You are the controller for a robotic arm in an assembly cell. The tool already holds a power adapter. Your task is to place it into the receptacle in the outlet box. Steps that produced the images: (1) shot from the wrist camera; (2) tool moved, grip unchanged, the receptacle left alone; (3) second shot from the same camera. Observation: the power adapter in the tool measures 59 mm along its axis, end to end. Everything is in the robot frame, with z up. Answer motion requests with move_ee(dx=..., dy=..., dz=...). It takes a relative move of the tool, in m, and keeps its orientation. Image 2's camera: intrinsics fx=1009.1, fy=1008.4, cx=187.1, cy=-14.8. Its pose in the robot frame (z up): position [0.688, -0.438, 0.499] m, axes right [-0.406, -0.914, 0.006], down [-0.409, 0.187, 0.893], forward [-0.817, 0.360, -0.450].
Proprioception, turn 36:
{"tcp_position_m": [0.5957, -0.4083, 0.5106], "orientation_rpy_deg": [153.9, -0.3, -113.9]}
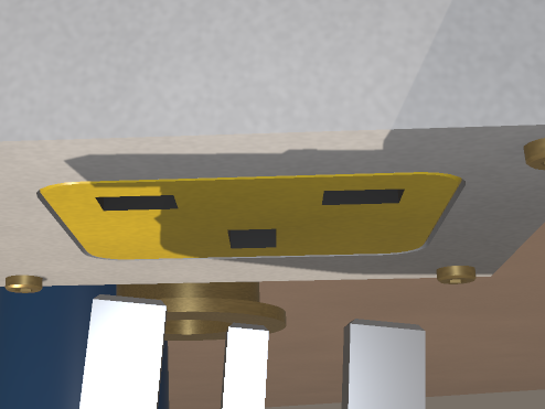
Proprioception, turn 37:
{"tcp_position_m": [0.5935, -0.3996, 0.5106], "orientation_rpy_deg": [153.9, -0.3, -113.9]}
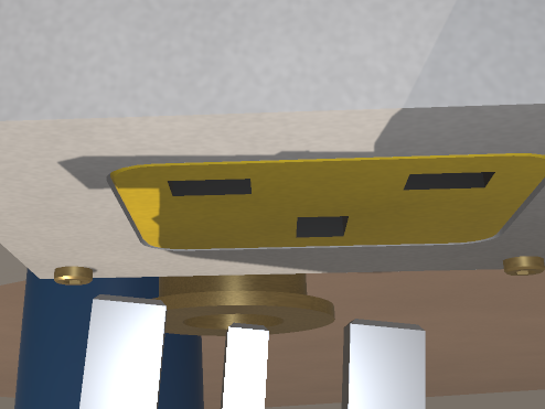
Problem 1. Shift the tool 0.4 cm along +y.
move_ee(dx=0.0000, dy=0.0040, dz=0.0000)
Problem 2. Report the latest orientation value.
[153.9, -0.3, -113.9]
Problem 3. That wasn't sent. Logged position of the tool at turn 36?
[0.5957, -0.4083, 0.5106]
